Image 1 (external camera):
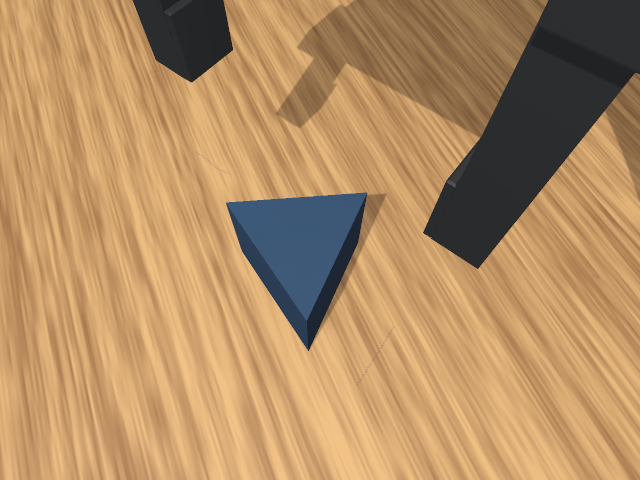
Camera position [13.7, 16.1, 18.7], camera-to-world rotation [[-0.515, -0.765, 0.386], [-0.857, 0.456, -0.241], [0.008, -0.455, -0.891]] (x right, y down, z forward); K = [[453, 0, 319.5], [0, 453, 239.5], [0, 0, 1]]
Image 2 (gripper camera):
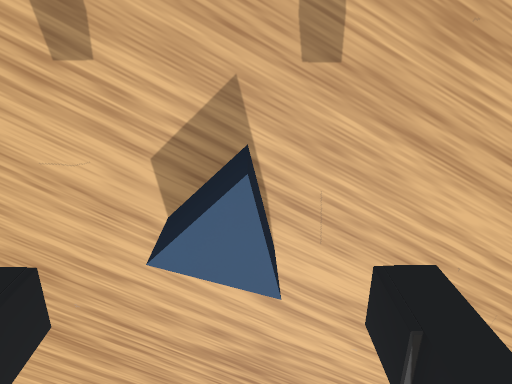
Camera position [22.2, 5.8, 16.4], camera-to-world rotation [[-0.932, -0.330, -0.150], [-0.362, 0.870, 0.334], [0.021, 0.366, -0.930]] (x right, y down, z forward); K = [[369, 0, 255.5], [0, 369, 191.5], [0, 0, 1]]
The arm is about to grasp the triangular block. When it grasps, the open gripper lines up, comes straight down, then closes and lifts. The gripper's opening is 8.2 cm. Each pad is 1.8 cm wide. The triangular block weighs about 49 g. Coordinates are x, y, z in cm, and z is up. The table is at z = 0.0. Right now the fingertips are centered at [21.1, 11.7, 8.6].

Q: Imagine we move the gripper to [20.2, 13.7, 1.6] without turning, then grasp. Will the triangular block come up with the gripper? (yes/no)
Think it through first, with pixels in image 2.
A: Open fingertips: [136, 239] and [317, 239]
Their height above the table: 1.6 cm
Way in: clear.
The fingers overlap it by 2.6 cm from their tips.
Width at the pads: 5.1 cm
Once gripped, the pads press on it about 5° from head-on.
Weight: about 49 g
Center of mass: [228, 224], 1.1 cm horizontally from the middle of where it's gripped
The pads can hold that.
Answer: yes

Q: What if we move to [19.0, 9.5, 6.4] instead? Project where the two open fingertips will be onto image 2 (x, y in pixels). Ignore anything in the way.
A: [167, 213] and [441, 213]

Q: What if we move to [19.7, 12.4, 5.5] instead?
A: [127, 268] and [365, 267]

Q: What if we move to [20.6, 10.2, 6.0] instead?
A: [114, 210] and [379, 210]
